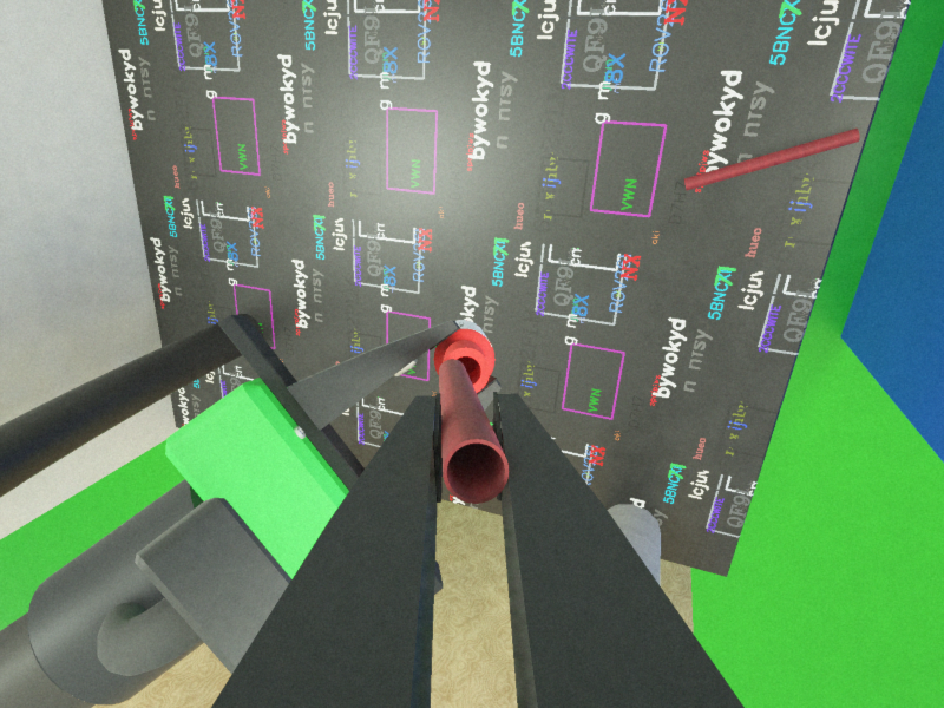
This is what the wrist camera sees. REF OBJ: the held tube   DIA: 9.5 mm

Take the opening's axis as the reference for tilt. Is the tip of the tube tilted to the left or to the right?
The tip is tilted to the left.
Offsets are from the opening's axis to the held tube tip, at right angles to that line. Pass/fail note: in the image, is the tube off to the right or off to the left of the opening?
Off to the left
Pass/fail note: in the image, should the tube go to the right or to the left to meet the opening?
To the right
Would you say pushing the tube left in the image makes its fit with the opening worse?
Yes
